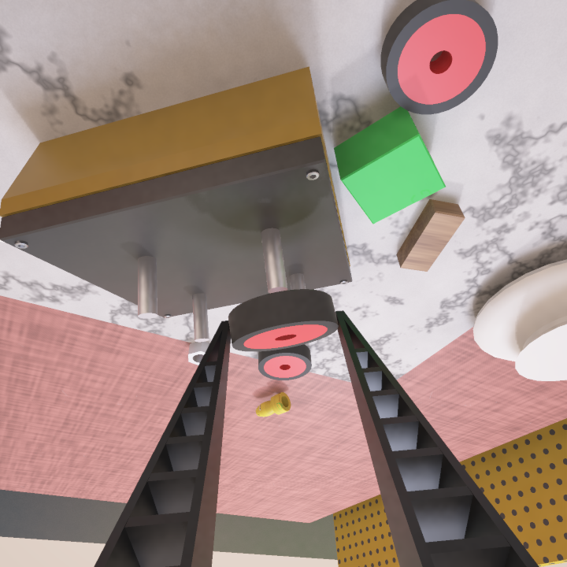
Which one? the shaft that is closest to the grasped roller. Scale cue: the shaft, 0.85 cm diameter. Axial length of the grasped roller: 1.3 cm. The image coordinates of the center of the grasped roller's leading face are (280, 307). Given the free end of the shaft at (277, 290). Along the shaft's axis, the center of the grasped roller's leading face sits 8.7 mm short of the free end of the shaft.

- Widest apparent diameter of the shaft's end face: 20 px
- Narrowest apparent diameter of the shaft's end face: 6 px
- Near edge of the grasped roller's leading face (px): (278, 290)
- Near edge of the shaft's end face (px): (277, 287)
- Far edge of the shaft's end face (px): (278, 293)
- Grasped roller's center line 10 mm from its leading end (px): (284, 331)
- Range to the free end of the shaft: 18.0 cm
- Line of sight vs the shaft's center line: 71°
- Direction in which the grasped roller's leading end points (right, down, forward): [-0.18, -0.92, 0.35]
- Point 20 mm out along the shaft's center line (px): (283, 335)
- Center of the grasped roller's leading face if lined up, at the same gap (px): (280, 309)
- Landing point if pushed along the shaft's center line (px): (277, 288)
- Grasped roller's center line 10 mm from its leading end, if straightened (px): (283, 331)
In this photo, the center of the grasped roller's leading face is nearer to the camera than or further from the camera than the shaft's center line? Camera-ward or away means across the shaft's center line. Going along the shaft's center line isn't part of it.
Nearer
